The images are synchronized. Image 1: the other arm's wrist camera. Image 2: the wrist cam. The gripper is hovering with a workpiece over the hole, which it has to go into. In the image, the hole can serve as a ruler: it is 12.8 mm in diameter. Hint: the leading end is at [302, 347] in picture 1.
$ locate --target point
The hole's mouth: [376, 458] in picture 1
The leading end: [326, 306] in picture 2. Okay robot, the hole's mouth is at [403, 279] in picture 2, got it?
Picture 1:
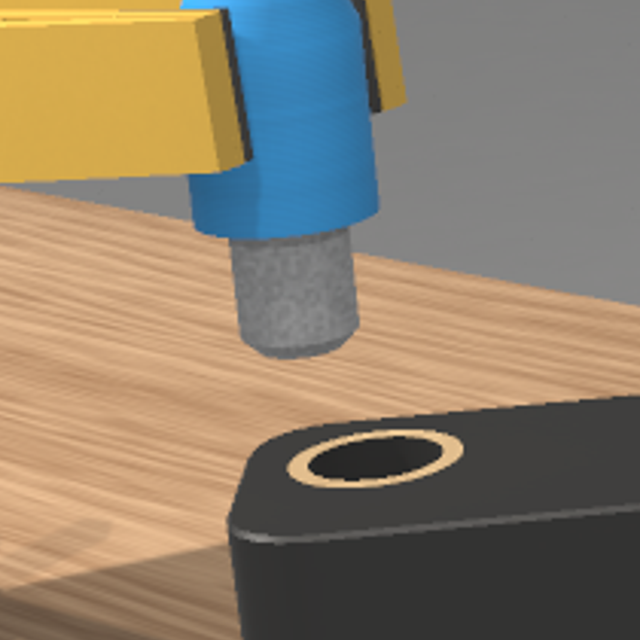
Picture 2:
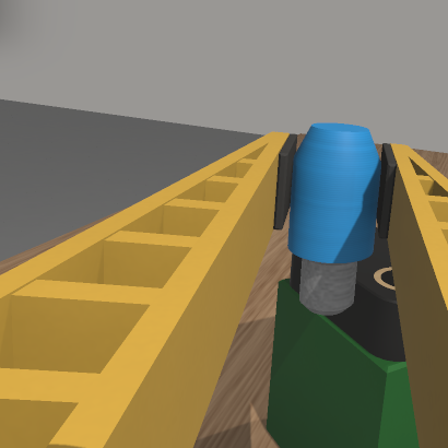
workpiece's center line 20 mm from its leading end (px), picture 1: [280, 158]
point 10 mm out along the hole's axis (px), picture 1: [363, 357]
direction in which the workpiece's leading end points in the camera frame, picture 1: [0.06, 0.97, 0.25]
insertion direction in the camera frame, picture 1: [0.07, 0.96, 0.27]
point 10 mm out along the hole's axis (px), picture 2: [408, 244]
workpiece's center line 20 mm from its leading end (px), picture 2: [332, 221]
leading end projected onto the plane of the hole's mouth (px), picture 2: [325, 317]
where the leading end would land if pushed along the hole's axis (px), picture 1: [305, 371]
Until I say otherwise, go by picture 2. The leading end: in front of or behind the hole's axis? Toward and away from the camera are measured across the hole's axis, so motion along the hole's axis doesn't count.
in front
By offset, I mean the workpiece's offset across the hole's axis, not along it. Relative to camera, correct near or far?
Far
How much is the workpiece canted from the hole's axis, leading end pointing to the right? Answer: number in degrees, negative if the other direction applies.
+1
